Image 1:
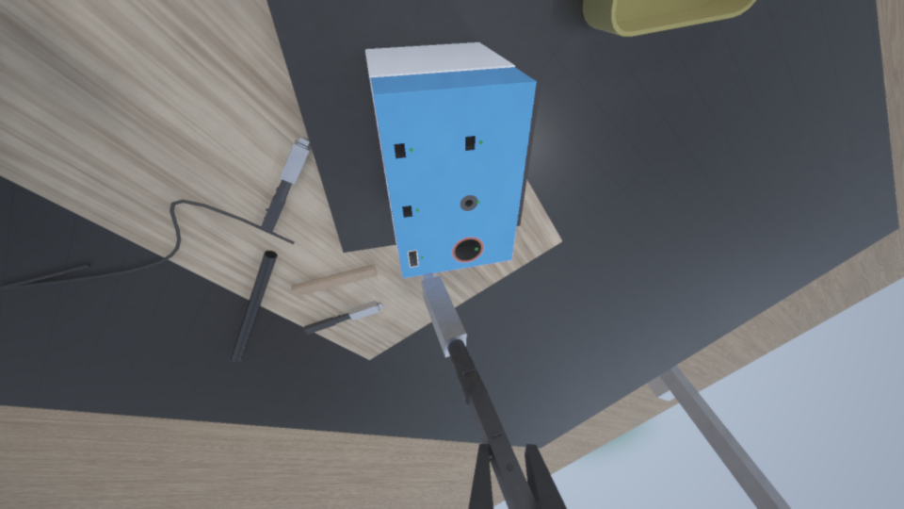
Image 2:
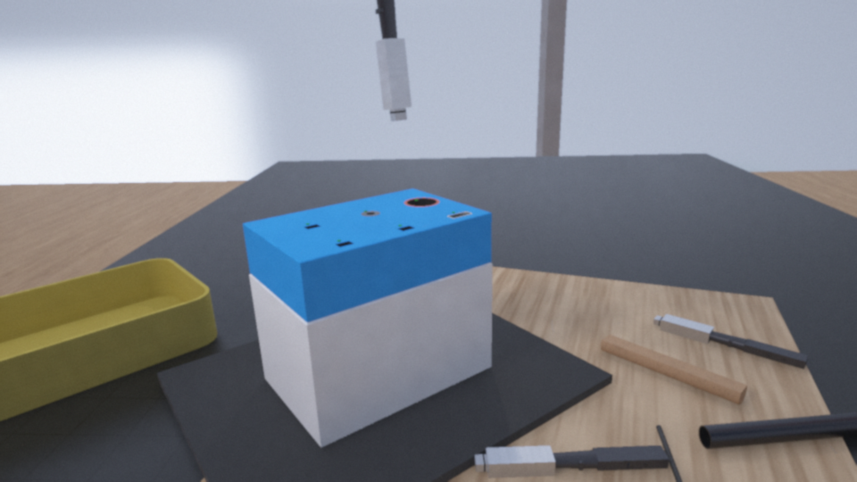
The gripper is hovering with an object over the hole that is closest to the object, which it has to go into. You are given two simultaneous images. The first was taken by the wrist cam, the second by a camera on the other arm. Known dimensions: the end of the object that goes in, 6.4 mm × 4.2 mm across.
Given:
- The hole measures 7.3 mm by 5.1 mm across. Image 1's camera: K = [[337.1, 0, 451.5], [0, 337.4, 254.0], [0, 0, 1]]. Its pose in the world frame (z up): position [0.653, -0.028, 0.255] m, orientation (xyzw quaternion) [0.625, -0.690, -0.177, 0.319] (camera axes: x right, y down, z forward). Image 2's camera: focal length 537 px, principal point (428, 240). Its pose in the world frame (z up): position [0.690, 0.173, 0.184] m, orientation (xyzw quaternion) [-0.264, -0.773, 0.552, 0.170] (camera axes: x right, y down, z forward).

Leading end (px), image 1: (427, 278)
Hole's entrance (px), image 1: (407, 211)
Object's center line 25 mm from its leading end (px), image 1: (446, 323)
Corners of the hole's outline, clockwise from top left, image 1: (402, 206), (411, 205), (412, 216), (403, 217)
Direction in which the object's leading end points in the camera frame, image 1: [-0.33, -0.62, 0.72]
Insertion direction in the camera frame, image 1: [-0.22, -0.64, 0.73]
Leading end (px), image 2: (398, 120)
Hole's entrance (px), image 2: (406, 228)
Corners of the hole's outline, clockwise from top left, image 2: (397, 228), (409, 225), (415, 228), (403, 231)
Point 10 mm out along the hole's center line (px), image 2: (405, 208)
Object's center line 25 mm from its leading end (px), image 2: (392, 64)
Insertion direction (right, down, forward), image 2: [0.03, 0.94, 0.33]
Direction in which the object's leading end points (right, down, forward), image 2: [0.10, 0.96, 0.25]
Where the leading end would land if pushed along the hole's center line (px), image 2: (404, 227)
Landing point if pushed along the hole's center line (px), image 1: (411, 211)
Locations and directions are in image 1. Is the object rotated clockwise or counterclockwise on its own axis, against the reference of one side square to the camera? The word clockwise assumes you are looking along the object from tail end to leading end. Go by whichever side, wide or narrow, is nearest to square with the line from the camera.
Clockwise
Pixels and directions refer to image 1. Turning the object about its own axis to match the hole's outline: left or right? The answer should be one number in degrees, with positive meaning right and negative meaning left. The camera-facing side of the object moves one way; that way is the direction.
0
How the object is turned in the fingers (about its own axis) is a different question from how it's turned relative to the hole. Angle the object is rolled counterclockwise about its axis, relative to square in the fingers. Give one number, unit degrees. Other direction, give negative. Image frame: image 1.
-1
